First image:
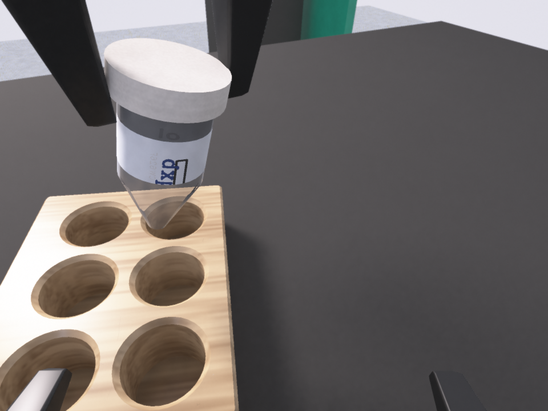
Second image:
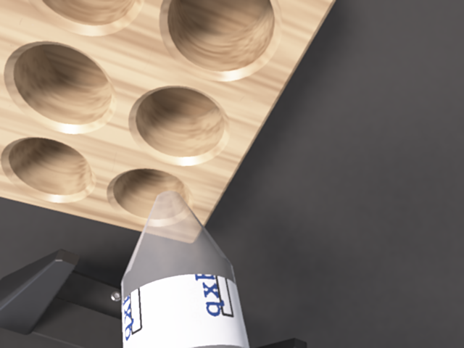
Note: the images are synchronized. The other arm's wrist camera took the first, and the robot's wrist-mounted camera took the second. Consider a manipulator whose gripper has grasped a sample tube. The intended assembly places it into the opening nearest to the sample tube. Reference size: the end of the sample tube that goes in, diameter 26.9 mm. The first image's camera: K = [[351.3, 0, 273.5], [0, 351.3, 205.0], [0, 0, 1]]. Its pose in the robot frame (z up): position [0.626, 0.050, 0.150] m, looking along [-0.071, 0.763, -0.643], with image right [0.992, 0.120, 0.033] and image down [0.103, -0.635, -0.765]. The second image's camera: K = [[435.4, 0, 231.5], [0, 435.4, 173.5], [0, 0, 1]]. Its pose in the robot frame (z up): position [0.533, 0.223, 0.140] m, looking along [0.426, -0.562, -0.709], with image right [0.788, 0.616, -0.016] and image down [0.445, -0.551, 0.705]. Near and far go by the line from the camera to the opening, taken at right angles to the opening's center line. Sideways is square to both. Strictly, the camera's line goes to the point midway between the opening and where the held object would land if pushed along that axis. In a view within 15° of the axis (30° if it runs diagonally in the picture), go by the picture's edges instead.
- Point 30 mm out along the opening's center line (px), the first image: [157, 222]
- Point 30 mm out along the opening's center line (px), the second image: [168, 197]
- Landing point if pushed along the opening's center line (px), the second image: [179, 129]
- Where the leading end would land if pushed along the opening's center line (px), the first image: [169, 274]
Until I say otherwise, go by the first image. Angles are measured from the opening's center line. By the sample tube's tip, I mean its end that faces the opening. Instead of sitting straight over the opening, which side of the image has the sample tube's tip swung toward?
Left
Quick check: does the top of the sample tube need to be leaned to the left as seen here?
Yes.
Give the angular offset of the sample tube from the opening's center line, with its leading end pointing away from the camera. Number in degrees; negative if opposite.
6
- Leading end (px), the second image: [168, 197]
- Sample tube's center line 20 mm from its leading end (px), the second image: [176, 263]
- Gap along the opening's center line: 30 mm
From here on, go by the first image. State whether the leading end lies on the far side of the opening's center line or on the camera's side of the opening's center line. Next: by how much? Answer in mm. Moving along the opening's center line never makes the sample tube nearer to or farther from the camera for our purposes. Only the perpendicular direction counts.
0 mm
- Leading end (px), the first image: [157, 222]
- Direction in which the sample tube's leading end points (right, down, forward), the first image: [-0.27, 0.73, 0.63]
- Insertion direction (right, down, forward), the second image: [0.02, -0.71, 0.71]
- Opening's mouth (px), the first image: [169, 274]
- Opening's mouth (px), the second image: [179, 128]
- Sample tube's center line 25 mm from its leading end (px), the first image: [161, 169]
